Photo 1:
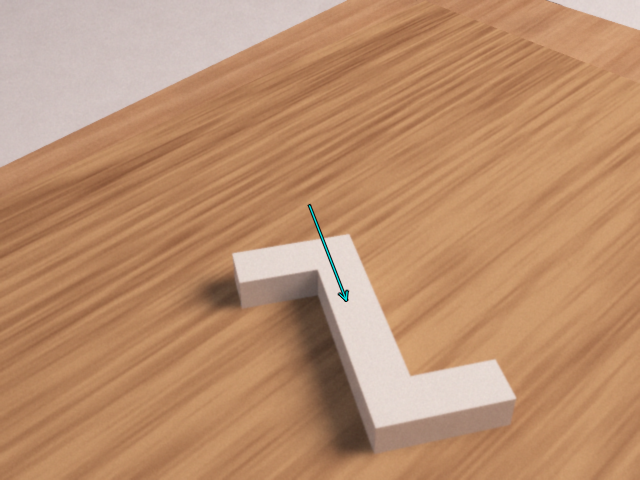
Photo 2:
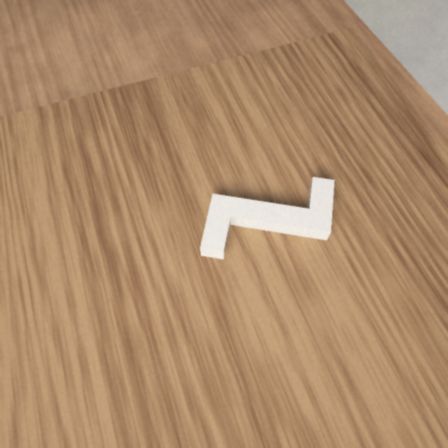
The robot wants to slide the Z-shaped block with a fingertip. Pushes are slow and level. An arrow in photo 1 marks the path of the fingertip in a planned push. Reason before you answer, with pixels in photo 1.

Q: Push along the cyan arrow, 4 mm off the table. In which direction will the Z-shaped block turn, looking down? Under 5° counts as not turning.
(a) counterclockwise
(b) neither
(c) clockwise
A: Center of mass: (360, 332)
Path: (309, 205) to (346, 300)
The line of the push goes through the center of mass.
That leaves almost no lever to turn it.
Answer: b
